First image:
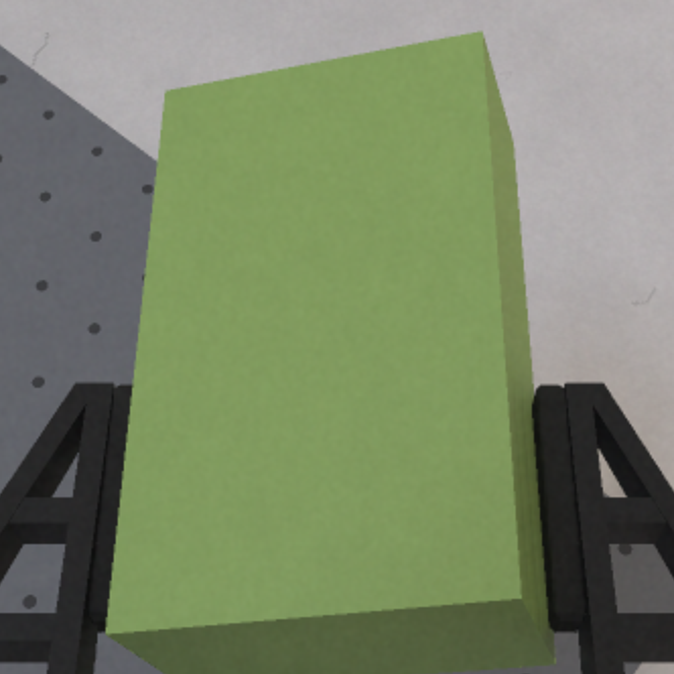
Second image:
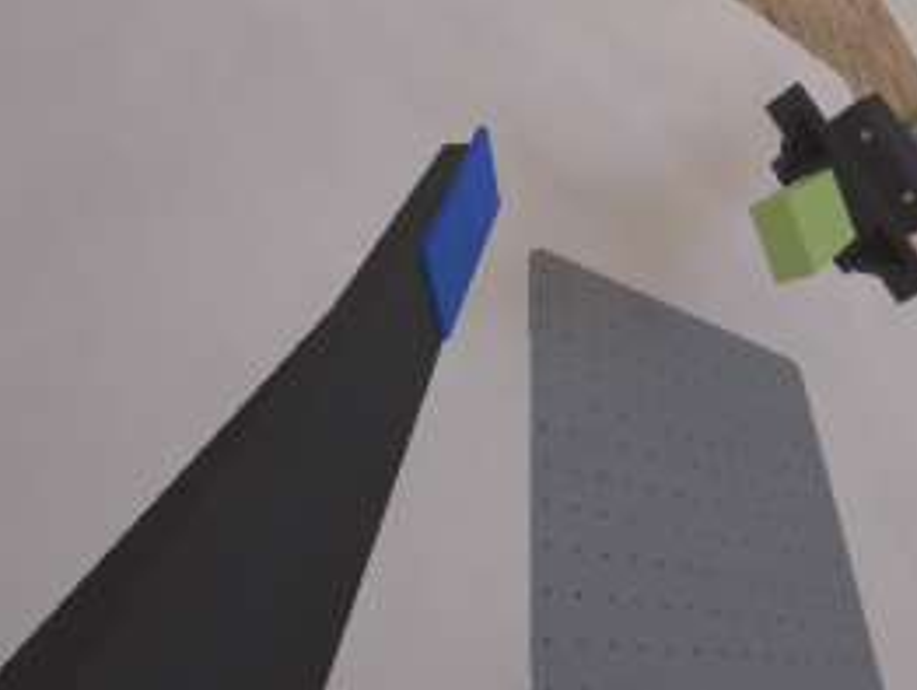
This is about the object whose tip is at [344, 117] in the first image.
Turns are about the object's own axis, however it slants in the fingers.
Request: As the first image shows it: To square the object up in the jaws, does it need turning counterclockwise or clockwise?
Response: clockwise
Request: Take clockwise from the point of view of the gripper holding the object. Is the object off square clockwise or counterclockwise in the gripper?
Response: counterclockwise
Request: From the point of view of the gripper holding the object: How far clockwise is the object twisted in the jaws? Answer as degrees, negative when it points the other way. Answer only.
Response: -15
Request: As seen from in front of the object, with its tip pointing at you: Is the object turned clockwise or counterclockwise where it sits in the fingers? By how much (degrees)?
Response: 15 degrees clockwise
